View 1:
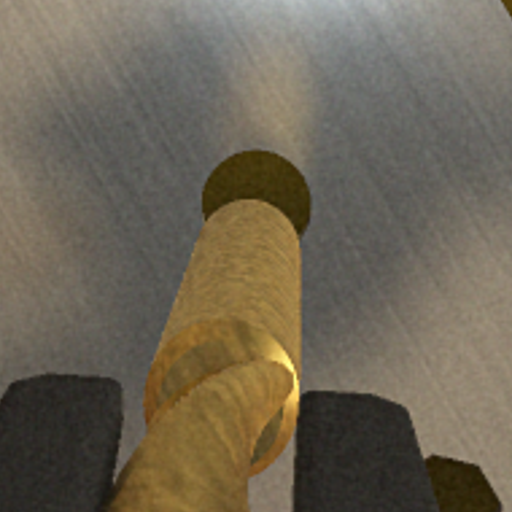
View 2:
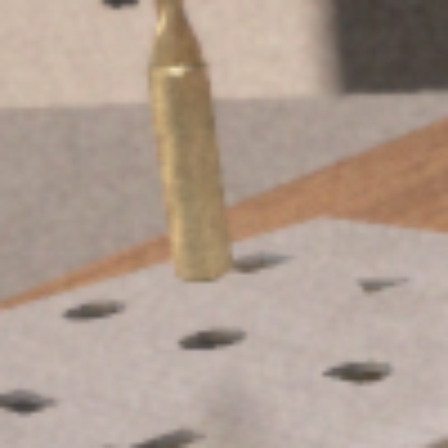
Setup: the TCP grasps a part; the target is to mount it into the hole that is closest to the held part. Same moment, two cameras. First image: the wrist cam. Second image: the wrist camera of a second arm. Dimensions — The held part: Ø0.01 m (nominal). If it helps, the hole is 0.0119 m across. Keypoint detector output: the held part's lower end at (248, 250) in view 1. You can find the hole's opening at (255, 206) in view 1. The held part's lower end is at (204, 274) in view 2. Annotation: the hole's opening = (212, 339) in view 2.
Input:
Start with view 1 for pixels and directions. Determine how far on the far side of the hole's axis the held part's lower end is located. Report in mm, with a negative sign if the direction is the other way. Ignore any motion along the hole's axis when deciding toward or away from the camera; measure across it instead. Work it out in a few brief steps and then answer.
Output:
View 1: leading end at (248, 250), hole at (255, 206)
View 2: leading end at (204, 274), hole at (212, 339)
Let g be the gap along the axis, d the offset away from view 1's camera, and s the offset to the right in view 1
s ≈ -0.2 mm
In view 1 it looks 4.1 mm out along the axis: 0.31 g + 0.95 d = 4.1
In view 2 it looks 10.8 mm out along the axis: 0.97 g + 0.26 d + 0.03 s = 10.8
Solving: g = 10.9 mm, d = 0.7 mm
Answer: +0.7
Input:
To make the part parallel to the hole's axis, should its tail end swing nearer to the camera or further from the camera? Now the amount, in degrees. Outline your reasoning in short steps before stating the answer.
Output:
Leading end at (248, 250)
30 mm back along its center line: (227, 368)
If it were straight, that would be at (226, 410)
The difference has a component of 40.7 px nearer to the camera
At about 14.76 px/mm, that's 40.7 / 14.76 = 2.8 mm
Its tail end leans asin(2.8 / 30) = 5° that way, so its leading end points further from the camera
Answer: 5° further
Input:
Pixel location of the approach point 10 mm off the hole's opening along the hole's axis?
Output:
(251, 239)
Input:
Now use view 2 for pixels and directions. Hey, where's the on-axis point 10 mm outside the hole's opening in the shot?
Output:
(204, 281)
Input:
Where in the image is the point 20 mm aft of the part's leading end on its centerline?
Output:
(188, 159)
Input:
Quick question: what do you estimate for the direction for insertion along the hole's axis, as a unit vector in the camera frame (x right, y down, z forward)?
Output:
[0.09, 0.97, 0.24]
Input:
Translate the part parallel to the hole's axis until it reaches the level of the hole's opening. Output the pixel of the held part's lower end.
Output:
(213, 337)
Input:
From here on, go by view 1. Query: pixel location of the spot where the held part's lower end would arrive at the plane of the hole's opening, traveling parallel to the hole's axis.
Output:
(253, 213)
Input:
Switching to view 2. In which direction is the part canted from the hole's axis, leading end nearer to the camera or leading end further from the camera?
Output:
Further
